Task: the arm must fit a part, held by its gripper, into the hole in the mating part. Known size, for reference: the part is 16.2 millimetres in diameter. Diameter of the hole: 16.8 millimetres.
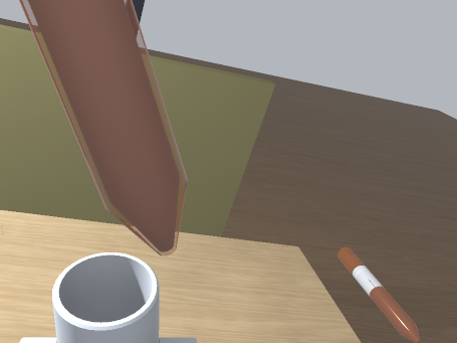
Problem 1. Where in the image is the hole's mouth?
[106, 285]

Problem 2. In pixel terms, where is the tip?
[166, 248]

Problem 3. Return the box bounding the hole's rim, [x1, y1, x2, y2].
[59, 255, 151, 322]

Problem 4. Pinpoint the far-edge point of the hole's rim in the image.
[108, 255]

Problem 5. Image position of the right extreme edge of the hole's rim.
[152, 284]

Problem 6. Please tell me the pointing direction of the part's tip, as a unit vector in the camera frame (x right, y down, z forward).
[0.29, 0.87, 0.40]

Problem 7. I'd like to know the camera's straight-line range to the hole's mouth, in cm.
8.4 cm

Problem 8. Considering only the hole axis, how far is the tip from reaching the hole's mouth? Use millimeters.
1 mm

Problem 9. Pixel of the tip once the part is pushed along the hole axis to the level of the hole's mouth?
[166, 251]

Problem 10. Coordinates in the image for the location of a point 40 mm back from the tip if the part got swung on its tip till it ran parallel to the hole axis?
[169, 50]

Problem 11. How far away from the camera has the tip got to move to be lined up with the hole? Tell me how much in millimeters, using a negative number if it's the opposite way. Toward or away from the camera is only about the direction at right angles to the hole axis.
-9

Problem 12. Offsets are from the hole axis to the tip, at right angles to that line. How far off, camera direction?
9 mm too far from the camera.

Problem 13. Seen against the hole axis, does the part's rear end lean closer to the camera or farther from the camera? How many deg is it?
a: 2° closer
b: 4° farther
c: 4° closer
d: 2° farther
a

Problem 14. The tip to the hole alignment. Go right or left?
Left

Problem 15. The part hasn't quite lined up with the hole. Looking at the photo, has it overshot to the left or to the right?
It has overshot to the right.

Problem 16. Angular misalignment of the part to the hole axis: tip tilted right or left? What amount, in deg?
Right, 17°

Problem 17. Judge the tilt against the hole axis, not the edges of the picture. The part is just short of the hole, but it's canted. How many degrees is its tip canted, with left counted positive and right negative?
-17°
